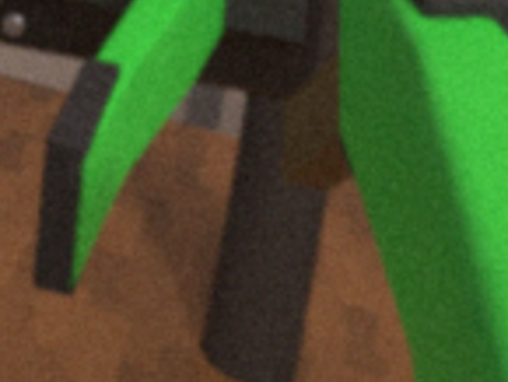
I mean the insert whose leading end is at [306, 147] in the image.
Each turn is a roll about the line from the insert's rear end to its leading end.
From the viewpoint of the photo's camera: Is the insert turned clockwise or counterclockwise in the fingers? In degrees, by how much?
8° clockwise
